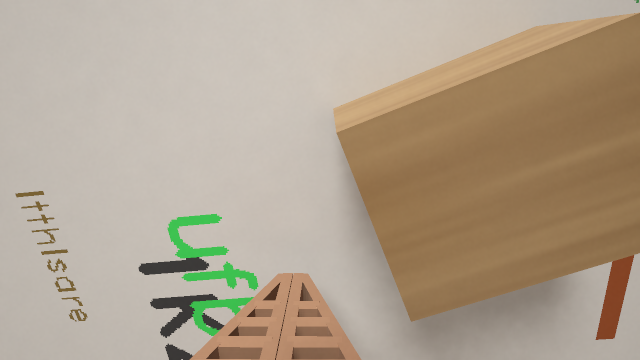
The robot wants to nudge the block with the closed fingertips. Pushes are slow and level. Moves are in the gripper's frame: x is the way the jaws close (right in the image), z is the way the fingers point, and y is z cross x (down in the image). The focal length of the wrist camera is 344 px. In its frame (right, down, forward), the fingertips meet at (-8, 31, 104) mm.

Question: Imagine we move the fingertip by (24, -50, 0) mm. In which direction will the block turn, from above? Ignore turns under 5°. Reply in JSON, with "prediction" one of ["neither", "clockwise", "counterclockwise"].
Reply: {"prediction": "clockwise"}

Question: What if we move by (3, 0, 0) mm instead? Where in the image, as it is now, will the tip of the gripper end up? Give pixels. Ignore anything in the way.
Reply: (303, 283)

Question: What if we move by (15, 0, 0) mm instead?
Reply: (343, 283)

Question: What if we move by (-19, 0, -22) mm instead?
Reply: (206, 341)

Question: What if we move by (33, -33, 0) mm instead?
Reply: (411, 181)
